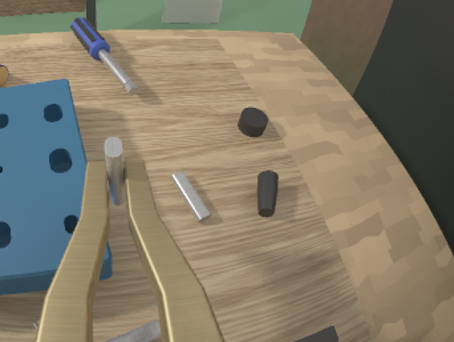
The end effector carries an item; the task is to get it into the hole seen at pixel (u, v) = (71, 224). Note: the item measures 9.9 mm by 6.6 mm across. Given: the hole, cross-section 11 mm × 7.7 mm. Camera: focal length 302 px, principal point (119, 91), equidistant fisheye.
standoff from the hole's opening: 0.017 m
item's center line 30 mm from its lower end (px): (114, 156)
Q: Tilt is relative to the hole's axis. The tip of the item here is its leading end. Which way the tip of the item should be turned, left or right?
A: It should be turned to the left.
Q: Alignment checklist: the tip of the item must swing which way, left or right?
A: left
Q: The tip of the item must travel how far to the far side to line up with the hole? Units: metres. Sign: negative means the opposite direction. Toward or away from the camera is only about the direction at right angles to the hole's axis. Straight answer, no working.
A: -0.003
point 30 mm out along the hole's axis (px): (63, 192)
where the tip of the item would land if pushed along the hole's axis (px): (117, 213)
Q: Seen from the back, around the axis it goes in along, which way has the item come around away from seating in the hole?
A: Clockwise
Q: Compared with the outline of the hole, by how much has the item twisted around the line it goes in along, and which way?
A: Clockwise, 12°.
